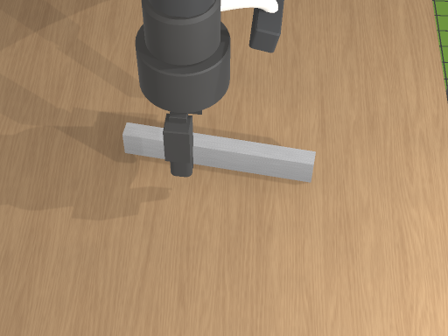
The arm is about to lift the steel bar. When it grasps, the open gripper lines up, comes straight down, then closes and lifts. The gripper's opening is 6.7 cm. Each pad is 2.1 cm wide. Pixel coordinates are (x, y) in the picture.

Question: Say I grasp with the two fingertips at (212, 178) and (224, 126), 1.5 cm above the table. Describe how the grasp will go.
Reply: It's held firmly, and lifts cleanly.
